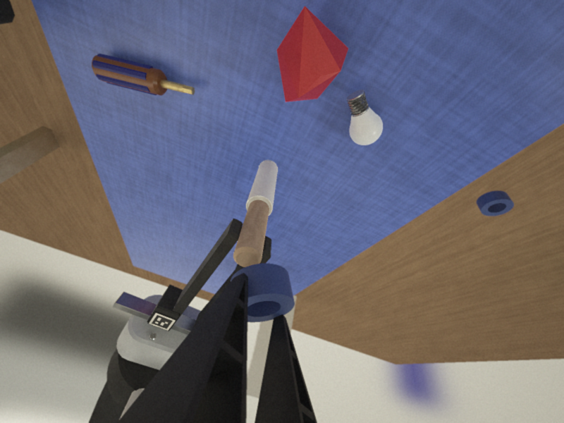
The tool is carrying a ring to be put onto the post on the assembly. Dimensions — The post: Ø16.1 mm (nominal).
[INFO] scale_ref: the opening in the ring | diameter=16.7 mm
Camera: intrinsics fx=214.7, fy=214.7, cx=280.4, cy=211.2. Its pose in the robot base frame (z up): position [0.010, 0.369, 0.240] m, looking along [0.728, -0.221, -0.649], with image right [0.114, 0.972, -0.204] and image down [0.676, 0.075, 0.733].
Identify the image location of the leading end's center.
(260, 279)

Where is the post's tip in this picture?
(246, 259)

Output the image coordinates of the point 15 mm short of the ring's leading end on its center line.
(263, 309)

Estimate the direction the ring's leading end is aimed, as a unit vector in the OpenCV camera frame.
[-0.16, -0.68, 0.72]

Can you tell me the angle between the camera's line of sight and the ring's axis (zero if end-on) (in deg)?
60.6°

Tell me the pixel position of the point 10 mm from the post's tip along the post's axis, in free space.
(243, 273)

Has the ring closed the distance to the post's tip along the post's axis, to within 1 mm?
No

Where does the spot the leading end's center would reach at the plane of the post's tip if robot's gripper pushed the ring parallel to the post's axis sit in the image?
(262, 262)

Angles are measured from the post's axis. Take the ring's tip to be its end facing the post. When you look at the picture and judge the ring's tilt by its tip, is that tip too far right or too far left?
The tip is too far left.

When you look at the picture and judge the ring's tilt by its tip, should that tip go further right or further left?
The tip should go further right.

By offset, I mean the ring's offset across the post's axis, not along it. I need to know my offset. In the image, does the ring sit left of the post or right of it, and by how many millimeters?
Right of it, 9.0 mm

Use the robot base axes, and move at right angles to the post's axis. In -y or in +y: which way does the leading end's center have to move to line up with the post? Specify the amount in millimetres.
-y, 8.6 mm

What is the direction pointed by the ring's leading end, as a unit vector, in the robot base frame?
[0.04, -0.36, -0.93]

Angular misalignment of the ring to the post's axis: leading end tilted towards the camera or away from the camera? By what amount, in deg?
Towards, 9.2°

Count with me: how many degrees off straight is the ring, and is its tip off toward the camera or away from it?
9.2 degrees, toward the camera.

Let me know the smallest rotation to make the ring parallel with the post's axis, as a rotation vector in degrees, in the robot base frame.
[10, -12, 5]
